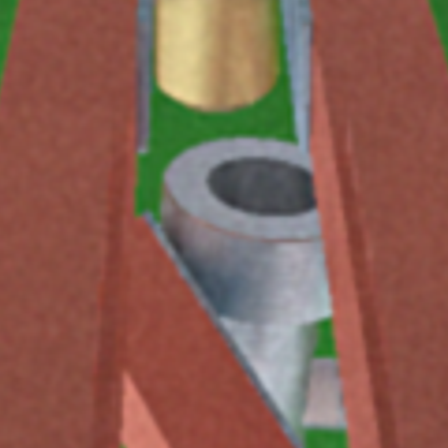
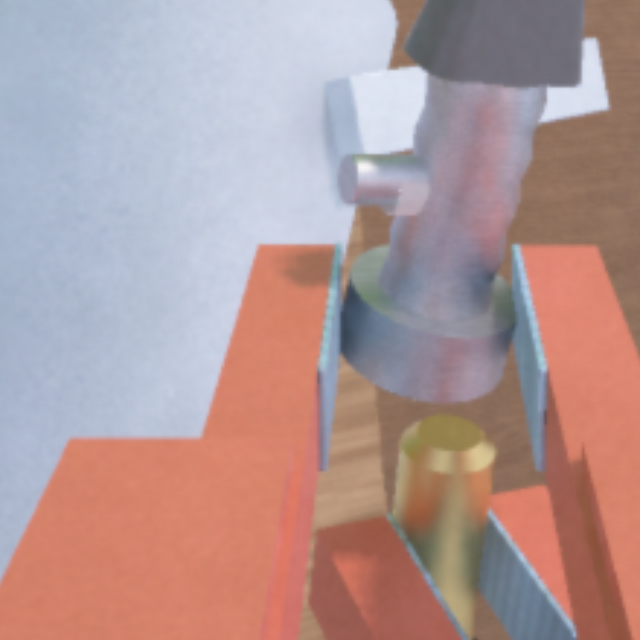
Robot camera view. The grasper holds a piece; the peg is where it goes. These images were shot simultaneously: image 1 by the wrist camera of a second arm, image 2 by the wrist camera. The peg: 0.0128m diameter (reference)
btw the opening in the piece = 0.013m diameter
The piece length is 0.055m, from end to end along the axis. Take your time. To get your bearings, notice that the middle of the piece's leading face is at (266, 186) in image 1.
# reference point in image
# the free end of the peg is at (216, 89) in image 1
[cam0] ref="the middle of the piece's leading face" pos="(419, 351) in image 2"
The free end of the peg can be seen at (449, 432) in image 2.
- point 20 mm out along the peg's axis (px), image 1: (215, 251)
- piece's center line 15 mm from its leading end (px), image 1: (253, 311)
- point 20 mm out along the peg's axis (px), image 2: (465, 295)
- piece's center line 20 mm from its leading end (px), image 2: (453, 216)
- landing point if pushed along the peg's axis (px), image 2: (410, 435)
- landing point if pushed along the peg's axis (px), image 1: (267, 85)
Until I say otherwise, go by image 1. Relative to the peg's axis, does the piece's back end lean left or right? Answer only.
left
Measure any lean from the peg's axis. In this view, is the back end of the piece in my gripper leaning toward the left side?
Yes
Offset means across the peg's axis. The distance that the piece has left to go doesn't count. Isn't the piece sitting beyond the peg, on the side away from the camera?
Yes
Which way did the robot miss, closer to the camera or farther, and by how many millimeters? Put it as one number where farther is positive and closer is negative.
+1.0 mm
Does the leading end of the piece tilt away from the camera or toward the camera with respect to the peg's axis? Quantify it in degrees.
away, 7°
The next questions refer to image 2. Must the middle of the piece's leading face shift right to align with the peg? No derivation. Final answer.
yes
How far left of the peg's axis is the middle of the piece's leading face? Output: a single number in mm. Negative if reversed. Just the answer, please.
+5.1
